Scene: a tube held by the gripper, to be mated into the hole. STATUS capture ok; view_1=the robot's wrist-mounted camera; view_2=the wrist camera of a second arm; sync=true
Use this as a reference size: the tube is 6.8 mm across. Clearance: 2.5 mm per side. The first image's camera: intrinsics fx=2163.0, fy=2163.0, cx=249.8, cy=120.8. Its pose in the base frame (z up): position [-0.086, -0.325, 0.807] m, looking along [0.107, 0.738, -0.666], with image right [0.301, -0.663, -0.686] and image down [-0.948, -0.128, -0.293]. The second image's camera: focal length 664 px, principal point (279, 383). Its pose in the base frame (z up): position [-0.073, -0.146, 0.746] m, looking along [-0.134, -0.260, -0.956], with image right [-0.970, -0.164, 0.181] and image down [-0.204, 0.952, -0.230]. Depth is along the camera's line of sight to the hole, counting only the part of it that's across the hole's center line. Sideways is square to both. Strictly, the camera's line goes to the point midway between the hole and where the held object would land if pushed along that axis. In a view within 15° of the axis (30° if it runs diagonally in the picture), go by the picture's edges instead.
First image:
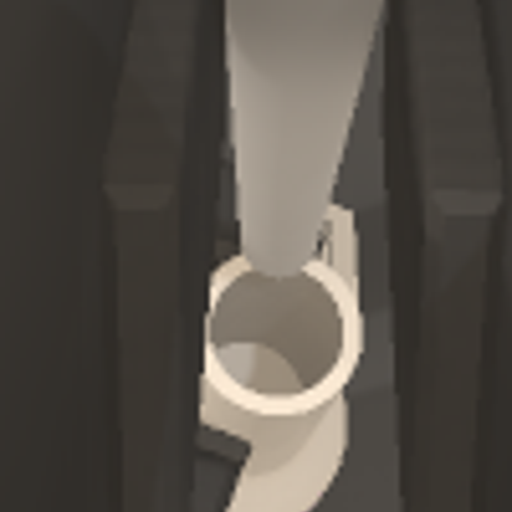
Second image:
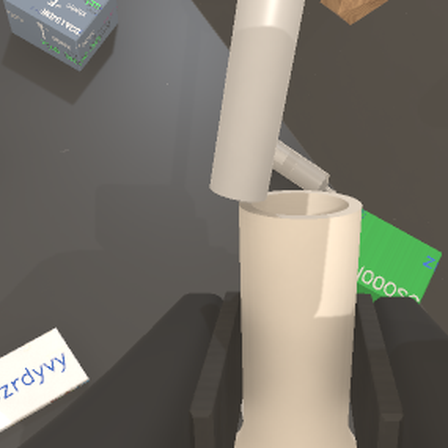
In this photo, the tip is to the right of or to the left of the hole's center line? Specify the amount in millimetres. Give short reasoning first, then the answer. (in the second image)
Tip at (238, 192), hole at (300, 203)
Gap along the axis ≈ 1.8 mm
Pushed straight in, it lands at (238, 207)
Its miss has a component of 61.6 px to the left
Scale that way ≈ 8.28 px/mm
Offset = 61.6 / 8.28 = 7.4 mm
=> Left, 7.4 mm
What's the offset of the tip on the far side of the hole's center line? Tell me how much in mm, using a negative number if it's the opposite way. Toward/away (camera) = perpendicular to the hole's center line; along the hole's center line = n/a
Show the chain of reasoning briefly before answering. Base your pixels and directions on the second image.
The second image: tip at (238, 192), hole at (300, 203)
The first image: tip at (279, 239), hole at (276, 330)
Let g be the gap along the axis, d the offset away from the second image's camera, and s the offset to the right in the second image
s ≈ -7.4 mm
In the second image it looks 1.2 mm out along the axis: 0.97 g + 0.23 d + 0.01 s = 1.2
In the first image it looks -3.2 mm across the axis (right is positive): 0.99 d + 0.12 s = -3.2
Solving: g = 1.9 mm, d = -2.3 mm
=> -2.3
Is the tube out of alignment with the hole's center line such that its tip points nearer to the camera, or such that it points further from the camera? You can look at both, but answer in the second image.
Further
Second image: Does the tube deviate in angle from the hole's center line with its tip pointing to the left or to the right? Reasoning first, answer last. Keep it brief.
Tip at (238, 192)
10 mm back along its center line: (253, 102)
If it were straight, that would be at (236, 100)
The difference has a component of 17.4 px to the right
At about 9.05 px/mm, that's 17.4 / 9.05 = 1.9 mm
Its back end leans asin(1.9 / 10) = 11° that way, so its tip points to the left
=> Left
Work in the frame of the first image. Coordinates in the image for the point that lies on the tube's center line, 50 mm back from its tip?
(287, 158)
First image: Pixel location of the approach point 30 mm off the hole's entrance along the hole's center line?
(319, 236)
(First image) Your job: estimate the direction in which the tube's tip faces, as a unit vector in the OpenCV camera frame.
[0.00, 0.16, 0.99]
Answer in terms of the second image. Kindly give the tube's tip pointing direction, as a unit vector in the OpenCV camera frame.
[-0.20, 0.84, 0.50]
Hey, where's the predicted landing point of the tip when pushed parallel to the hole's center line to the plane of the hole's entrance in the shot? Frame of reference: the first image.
(276, 245)
